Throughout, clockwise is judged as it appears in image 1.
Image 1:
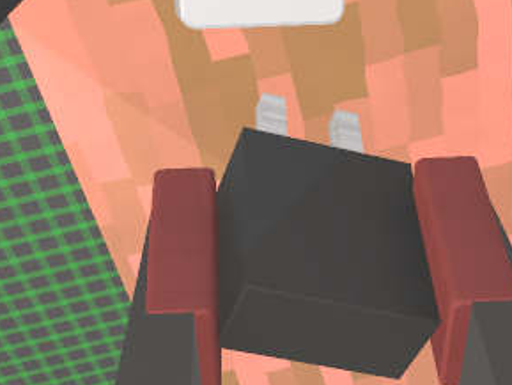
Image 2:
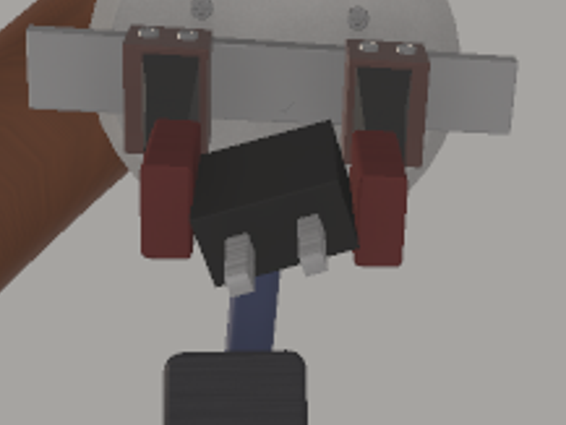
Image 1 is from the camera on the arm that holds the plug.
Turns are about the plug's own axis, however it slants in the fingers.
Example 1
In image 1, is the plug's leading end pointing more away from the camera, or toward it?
away
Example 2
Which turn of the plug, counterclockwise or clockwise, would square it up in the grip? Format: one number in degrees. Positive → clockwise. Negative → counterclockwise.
-19
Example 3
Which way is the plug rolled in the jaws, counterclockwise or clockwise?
clockwise
